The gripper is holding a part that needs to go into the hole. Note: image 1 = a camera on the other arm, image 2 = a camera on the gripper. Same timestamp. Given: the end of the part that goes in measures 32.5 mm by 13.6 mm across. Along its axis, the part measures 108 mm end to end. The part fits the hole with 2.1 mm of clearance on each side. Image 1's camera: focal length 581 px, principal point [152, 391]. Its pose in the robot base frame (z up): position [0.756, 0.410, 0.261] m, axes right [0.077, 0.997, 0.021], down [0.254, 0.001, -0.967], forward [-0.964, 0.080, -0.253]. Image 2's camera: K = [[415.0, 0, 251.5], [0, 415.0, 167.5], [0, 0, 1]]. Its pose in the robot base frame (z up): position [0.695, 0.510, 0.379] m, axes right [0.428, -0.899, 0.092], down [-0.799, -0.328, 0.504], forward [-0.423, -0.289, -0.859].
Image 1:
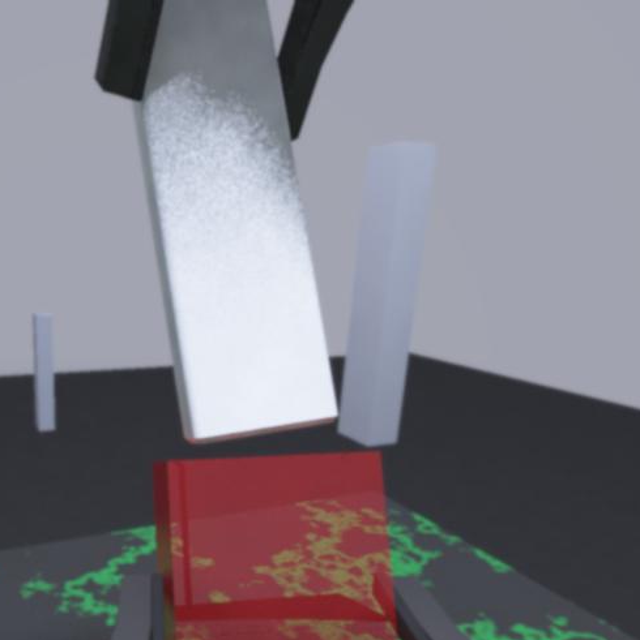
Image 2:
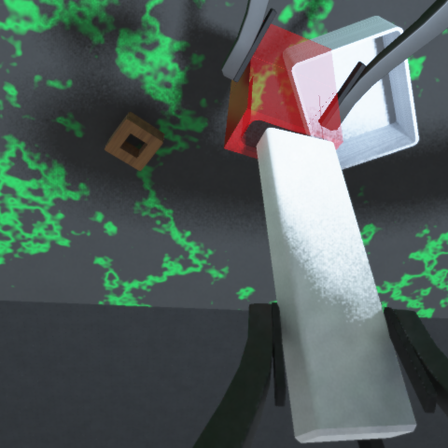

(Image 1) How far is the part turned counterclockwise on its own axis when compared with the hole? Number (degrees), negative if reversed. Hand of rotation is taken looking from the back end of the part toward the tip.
1

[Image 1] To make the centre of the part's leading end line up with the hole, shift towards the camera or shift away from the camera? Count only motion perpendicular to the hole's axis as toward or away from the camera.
away

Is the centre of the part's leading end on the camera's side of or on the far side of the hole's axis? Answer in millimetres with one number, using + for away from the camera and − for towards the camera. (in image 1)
-9.0

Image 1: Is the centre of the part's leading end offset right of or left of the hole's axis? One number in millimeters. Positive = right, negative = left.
1.2

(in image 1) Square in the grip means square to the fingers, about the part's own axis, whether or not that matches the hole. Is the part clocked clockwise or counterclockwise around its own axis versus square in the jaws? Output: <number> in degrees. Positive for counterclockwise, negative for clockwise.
-21

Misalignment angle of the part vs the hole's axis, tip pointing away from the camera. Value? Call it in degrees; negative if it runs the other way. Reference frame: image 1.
6

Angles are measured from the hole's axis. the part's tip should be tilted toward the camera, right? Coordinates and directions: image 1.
yes

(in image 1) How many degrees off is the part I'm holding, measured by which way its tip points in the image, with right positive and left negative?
5°

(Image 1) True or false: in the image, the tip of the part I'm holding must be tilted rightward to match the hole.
False
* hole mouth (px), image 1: [257, 457]
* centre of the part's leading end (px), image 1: [260, 432]
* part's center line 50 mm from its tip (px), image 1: [224, 214]
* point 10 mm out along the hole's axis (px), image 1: [254, 415]
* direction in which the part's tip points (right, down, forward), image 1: [0.15, 0.99, -0.04]
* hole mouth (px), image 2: [282, 145]
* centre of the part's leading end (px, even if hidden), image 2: [294, 143]
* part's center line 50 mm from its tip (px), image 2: [316, 245]
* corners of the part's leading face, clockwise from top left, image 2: [268, 127], [330, 141], [318, 157], [258, 144]
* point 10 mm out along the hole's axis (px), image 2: [282, 162]
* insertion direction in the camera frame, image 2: [0.04, -0.78, 0.62]
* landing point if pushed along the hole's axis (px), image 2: [294, 134]
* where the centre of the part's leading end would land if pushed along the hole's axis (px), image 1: [262, 456]

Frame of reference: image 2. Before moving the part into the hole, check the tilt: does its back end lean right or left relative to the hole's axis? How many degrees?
right, 8 degrees

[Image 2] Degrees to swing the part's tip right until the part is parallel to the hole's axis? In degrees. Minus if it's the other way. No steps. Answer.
8
